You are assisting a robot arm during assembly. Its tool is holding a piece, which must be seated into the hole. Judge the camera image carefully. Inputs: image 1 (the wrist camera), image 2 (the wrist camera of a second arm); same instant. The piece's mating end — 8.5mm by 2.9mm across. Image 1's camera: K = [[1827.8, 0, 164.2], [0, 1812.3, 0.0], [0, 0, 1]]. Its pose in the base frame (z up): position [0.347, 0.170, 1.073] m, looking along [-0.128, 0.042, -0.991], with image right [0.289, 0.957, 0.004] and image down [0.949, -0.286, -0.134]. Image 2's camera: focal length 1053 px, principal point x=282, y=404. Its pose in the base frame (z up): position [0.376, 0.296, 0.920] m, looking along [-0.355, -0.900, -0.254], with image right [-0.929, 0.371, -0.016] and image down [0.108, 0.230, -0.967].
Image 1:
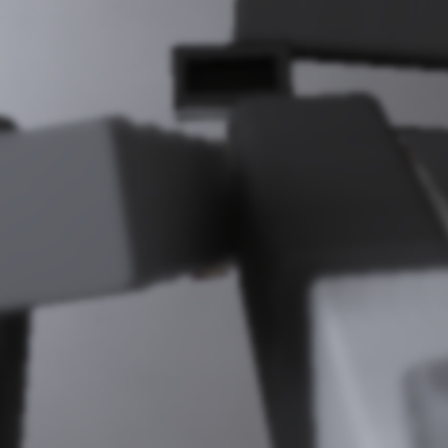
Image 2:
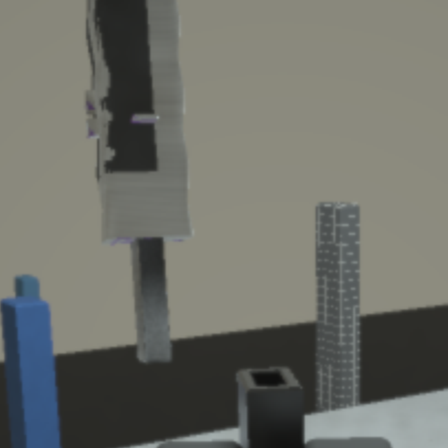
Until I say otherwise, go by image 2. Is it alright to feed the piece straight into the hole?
No. Tilt the piece's back end 7 deg toward the camera, pivoting on its tip. Roll it 7 deg clockwise, as seen from its back end. Shift the piece 13.3 mm right and 0.7 mm away from the camera. Then guide it straight in.
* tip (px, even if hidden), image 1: x=238, y=207
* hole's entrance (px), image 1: x=232, y=74
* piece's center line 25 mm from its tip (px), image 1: x=204, y=209
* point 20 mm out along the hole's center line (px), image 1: x=235, y=54
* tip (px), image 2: x=154, y=360
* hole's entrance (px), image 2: x=268, y=377
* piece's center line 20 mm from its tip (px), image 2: x=142, y=187
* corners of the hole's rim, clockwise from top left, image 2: x=250, y=371, x=279, y=369, x=288, y=385, x=257, y=386
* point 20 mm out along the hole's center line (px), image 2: x=264, y=207
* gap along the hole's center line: 2.7 mm
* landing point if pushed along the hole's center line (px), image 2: x=155, y=383
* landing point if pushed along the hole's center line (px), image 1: x=237, y=208
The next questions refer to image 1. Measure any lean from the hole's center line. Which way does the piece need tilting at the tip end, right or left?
Left
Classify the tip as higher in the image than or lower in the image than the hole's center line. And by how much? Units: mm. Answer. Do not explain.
lower, 13.3 mm
